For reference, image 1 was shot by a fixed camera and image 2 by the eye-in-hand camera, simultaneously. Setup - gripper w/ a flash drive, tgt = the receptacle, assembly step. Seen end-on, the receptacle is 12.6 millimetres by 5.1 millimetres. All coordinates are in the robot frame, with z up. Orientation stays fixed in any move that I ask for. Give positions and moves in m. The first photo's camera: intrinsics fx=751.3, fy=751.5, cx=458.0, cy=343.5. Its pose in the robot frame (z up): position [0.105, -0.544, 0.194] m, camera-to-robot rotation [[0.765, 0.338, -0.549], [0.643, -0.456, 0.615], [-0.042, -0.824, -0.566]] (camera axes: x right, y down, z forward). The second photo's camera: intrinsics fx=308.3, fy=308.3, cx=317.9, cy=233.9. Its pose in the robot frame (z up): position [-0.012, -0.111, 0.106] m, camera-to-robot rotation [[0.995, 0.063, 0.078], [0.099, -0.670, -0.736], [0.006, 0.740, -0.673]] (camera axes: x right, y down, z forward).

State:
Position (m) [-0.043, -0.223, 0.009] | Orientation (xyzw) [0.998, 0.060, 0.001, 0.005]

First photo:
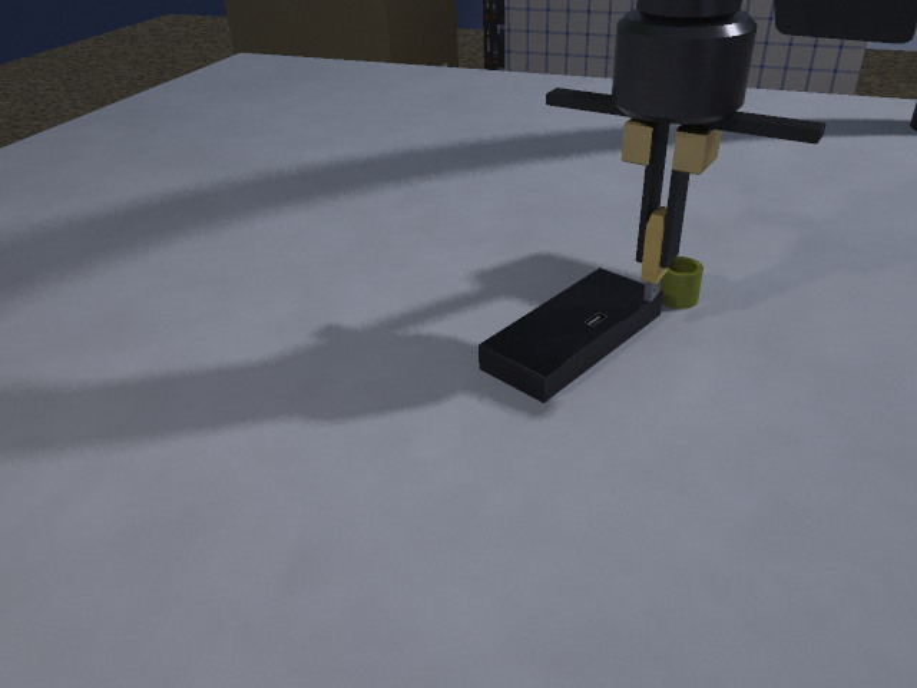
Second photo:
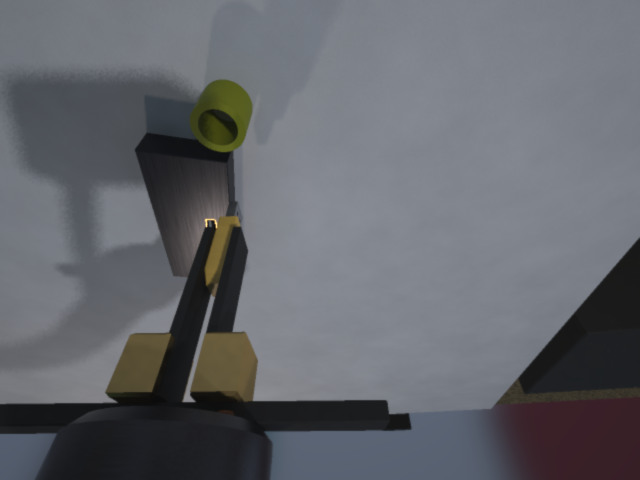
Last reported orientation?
[0.998, 0.060, 0.001, 0.005]

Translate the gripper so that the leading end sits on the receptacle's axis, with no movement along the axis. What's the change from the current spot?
[-0.018, -0.024, 0.000]
